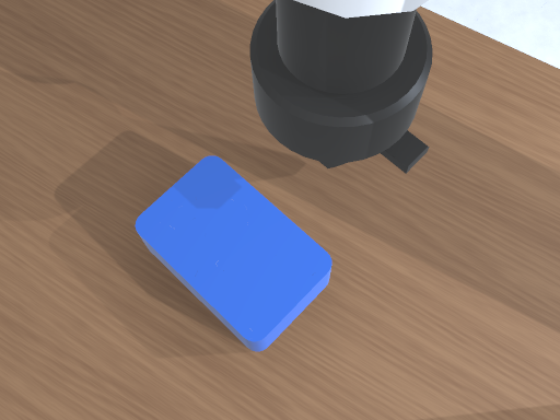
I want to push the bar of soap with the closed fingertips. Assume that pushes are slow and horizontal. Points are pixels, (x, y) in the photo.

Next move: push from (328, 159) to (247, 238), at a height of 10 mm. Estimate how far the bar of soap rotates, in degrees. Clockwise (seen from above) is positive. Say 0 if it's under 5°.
0
